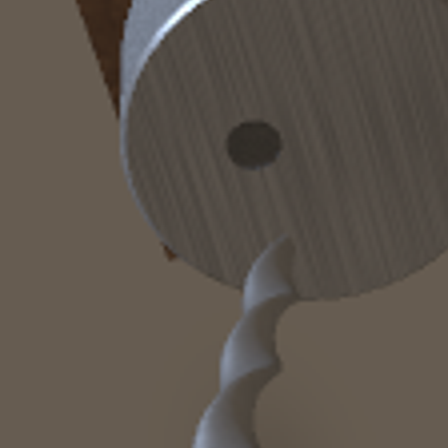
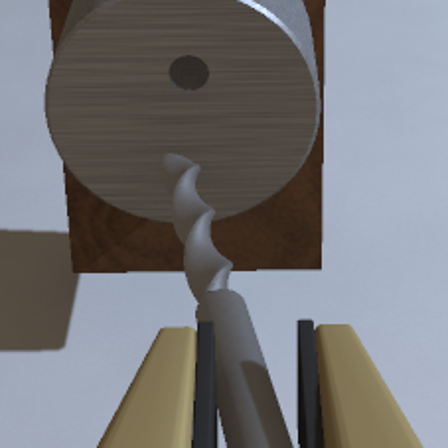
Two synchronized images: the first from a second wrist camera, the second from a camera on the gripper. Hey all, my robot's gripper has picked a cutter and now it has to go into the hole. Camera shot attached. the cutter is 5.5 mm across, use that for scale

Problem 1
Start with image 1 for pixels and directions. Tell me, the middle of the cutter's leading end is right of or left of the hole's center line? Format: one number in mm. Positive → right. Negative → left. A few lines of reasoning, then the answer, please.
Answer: Leading end at (281, 259), hole at (253, 145)
Gap along the axis ≈ 24.4 mm
Pushed straight in, it lands at (264, 145)
Its miss has a component of 10.3 px right
Scale that way ≈ 8.68 px/mm
Offset = 10.3 / 8.68 = 1.2 mm
Answer: 1.2
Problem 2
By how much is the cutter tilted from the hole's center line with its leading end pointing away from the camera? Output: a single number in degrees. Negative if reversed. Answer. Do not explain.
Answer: 8
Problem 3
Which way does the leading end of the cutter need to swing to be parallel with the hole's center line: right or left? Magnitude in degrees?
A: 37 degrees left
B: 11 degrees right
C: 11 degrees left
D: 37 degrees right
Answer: C
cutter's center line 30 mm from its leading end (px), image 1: (236, 416)
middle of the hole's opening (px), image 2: (188, 73)
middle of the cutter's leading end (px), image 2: (178, 163)
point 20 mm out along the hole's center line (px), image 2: (182, 139)
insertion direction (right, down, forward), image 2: [0.00, -0.37, 0.93]
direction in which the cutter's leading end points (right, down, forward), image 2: [-0.17, -0.20, 0.96]
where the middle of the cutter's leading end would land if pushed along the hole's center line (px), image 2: (186, 79)
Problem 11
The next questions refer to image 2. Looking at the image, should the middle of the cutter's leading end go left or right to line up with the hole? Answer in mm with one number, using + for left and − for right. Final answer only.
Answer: -0.3
